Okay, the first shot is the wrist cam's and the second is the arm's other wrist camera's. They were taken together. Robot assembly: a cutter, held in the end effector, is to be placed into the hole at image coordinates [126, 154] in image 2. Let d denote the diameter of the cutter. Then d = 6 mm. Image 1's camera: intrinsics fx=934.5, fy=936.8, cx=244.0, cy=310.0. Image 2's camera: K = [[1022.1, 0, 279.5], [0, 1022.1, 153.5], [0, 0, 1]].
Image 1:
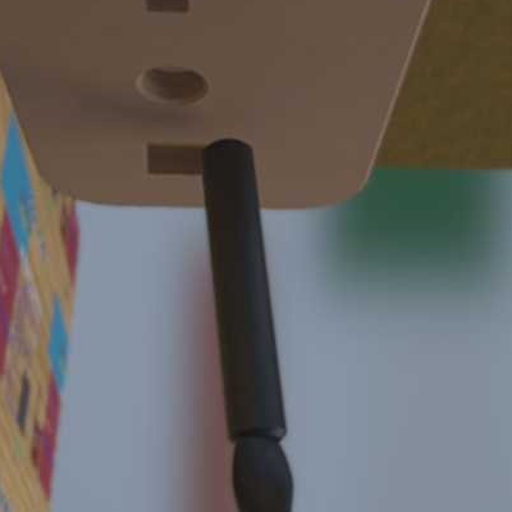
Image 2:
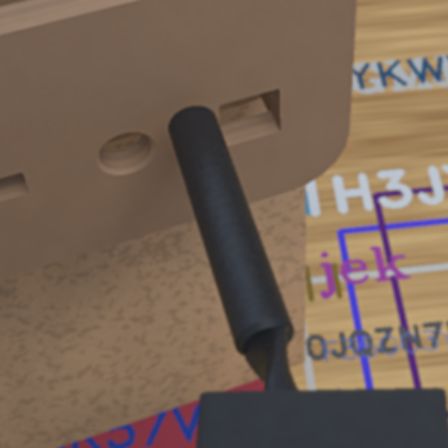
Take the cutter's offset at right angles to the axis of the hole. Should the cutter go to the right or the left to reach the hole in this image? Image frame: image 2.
The left
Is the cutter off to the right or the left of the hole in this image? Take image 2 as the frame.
The right
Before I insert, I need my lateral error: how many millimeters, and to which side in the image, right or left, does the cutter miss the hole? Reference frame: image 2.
9 mm, right
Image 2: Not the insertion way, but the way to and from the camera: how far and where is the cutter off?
5 mm too close to the camera
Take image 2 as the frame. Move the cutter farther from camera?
Yes
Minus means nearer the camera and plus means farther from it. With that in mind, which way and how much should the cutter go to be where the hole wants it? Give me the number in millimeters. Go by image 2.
+5 mm
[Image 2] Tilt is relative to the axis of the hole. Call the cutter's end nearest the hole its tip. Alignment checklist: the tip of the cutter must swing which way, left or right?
left
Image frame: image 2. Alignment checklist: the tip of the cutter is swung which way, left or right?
right
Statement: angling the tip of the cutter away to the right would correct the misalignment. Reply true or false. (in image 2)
false
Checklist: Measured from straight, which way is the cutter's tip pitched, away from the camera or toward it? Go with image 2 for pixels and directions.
The tip is pitched 7° away from the camera.
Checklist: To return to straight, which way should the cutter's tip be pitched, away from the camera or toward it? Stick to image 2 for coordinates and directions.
The tip should be pitched 7° toward the camera.
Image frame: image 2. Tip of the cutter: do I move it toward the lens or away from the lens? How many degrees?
Toward the lens, 7°
